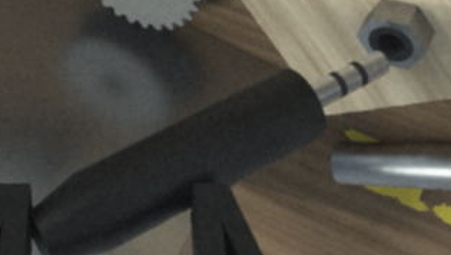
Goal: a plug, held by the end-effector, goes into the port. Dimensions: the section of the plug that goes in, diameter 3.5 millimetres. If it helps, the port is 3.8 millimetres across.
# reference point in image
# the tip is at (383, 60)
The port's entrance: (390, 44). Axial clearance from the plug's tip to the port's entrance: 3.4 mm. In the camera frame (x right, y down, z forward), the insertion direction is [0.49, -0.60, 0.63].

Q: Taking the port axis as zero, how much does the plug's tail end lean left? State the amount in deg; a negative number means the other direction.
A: +30

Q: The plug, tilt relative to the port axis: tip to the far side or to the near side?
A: Near side
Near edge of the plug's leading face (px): (385, 55)
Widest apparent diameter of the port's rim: 29 px
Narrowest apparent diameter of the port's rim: 19 px
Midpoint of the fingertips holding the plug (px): (112, 199)
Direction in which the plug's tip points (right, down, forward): [0.87, -0.36, 0.35]
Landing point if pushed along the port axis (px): (391, 44)
